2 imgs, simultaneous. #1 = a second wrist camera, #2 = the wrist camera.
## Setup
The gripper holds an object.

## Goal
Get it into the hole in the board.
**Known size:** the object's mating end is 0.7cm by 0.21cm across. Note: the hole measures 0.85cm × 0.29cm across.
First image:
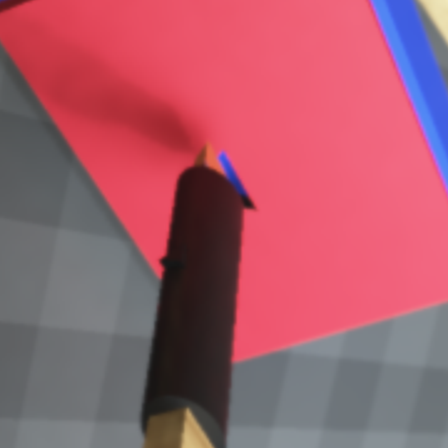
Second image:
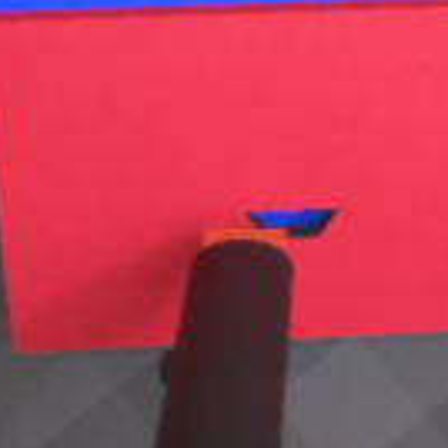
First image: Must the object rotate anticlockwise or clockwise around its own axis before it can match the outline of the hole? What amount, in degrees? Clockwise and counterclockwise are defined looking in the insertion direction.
0 degrees
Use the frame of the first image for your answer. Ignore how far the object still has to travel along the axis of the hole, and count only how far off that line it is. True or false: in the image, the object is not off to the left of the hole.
False
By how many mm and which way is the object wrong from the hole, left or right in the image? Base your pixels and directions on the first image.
1.5 mm left
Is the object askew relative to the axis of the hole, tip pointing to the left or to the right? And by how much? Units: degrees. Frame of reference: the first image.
Right, 2 degrees
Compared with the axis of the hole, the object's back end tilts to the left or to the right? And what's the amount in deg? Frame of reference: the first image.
Left, 2 degrees
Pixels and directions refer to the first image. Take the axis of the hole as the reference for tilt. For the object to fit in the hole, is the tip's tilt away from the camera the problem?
Yes
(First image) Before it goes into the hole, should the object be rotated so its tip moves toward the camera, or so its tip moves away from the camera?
It should be rotated so its tip moves toward the camera.
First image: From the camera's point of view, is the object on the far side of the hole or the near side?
The near side
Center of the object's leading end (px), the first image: [213, 171]
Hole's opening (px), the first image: [228, 185]
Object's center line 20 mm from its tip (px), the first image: [198, 300]
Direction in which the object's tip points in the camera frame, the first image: [0.01, -0.72, 0.70]
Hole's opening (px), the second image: [292, 224]
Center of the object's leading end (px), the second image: [246, 237]
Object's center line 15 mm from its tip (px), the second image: [233, 335]
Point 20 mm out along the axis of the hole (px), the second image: [304, 353]
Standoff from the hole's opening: 2.7 mm
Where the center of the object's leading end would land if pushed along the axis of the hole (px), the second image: [245, 222]
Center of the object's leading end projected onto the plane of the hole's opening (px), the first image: [214, 154]
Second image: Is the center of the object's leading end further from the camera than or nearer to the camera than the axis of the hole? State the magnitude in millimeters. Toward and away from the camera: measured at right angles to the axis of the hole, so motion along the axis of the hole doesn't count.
Nearer, 0.5 mm
